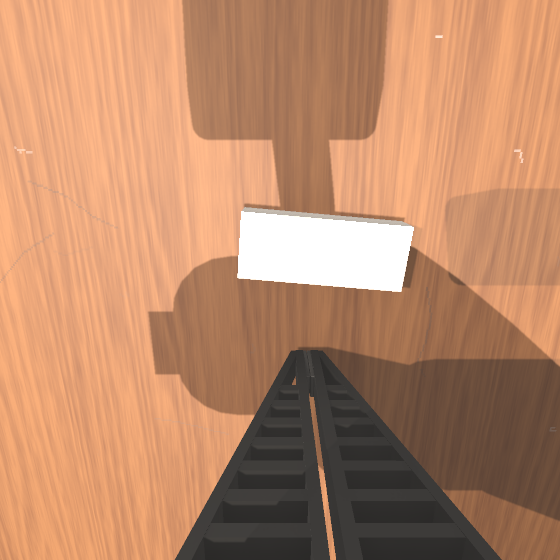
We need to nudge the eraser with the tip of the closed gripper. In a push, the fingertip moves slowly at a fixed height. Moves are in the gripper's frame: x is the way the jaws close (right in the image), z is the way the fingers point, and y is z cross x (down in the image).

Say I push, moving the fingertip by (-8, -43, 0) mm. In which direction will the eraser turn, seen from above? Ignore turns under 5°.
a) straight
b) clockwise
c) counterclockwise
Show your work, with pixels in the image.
The push goes from (306, 359) to (286, 248).
In the image, it goes mostly up.
The center of mass is at (321, 249).
The push's line passes left of the center of mass.
Pushing up, left of the center of mass, turns it clockwise.
Answer: b

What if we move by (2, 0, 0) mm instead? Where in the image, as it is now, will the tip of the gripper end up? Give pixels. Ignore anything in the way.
(311, 359)

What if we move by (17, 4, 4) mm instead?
(347, 362)
